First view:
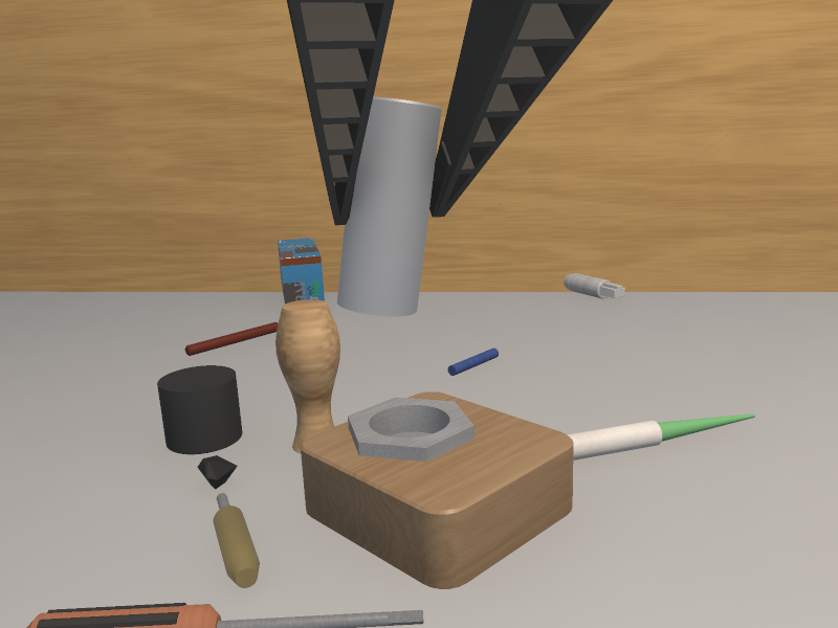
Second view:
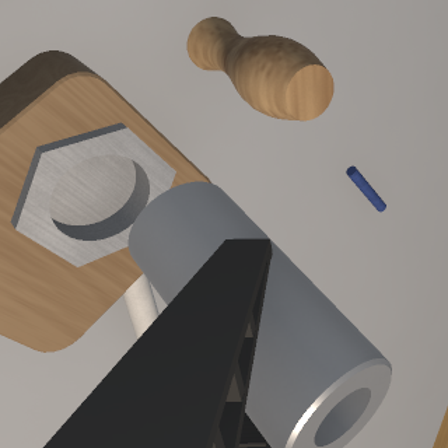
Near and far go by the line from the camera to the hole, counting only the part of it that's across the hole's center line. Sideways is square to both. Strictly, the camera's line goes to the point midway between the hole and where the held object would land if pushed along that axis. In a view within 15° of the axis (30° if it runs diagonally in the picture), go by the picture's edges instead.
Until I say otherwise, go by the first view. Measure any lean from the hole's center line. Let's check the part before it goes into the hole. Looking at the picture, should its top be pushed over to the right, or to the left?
Left
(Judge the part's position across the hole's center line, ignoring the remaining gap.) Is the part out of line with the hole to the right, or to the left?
left
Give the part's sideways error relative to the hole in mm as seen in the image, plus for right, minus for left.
-9.9 mm
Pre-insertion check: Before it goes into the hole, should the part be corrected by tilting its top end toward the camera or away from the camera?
Its top end should be tilted 2° toward the camera.
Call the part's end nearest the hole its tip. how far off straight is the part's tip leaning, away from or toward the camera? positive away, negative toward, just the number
-2°
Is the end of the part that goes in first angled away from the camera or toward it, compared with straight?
toward
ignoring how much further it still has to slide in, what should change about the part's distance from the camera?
make it closer
